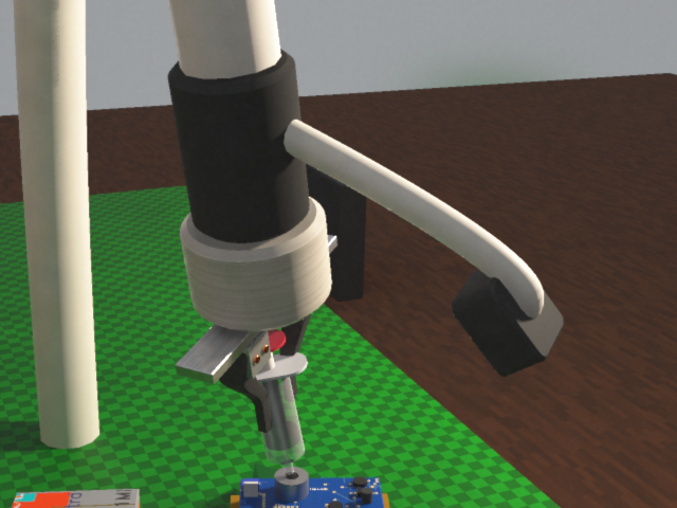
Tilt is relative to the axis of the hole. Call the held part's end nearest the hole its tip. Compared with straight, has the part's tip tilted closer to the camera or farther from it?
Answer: Farther from the camera.
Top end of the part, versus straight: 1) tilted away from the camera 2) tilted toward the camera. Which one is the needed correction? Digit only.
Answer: 1
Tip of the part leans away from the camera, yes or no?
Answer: Yes
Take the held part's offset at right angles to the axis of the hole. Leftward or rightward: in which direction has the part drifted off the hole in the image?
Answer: Leftward
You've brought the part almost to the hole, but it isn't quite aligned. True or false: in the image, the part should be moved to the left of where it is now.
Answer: False
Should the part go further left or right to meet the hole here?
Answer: right
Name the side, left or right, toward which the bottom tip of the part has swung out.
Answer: right
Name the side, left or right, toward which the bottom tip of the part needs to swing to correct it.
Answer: left
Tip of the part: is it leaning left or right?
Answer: Right.
